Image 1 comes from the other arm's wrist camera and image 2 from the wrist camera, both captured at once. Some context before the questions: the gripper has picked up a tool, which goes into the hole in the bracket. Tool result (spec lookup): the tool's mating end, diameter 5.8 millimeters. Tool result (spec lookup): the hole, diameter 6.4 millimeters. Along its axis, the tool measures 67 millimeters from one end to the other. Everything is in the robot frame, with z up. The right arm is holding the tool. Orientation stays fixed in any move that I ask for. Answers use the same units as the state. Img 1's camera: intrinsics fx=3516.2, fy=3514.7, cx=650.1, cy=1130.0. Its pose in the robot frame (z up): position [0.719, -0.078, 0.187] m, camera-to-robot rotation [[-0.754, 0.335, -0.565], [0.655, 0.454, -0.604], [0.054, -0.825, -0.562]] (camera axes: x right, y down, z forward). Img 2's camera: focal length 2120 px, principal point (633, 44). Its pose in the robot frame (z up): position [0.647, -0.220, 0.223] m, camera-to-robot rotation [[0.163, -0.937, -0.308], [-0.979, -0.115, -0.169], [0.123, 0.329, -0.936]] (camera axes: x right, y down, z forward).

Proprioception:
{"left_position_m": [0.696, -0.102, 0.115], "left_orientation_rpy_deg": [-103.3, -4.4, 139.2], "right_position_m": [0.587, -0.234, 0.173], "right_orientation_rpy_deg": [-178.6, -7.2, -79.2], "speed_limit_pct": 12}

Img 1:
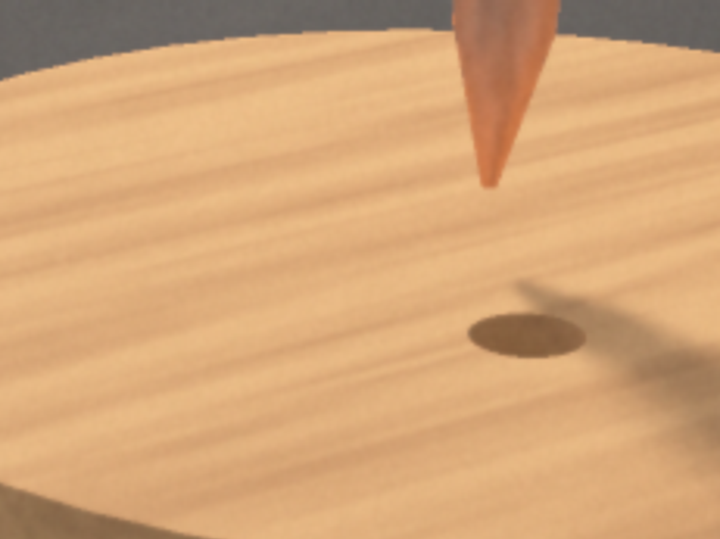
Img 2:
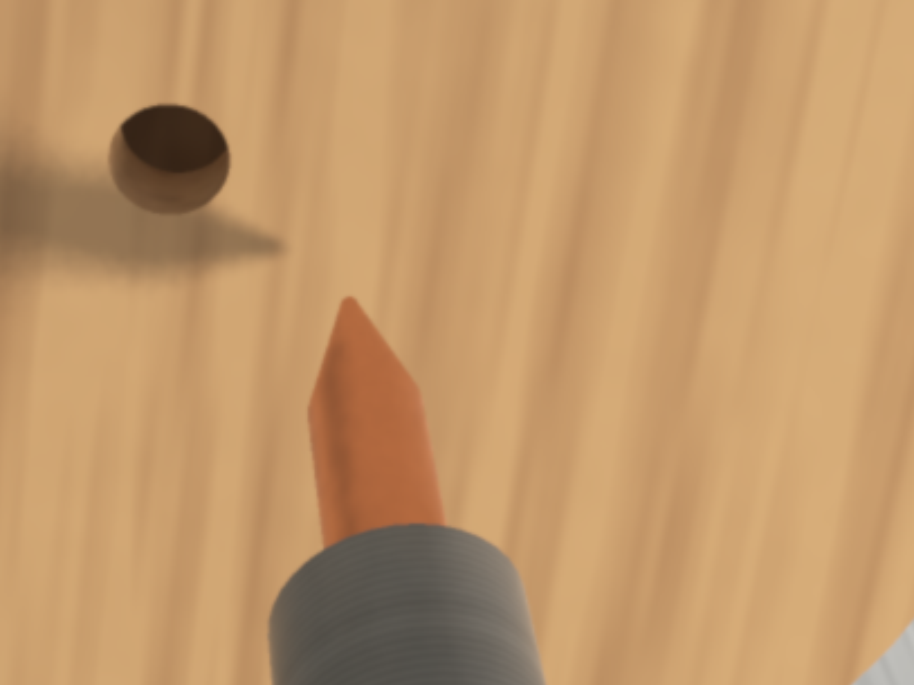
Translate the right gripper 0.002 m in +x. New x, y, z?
[0.589, -0.234, 0.173]
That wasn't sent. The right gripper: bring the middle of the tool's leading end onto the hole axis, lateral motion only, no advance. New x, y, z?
[0.592, -0.224, 0.173]
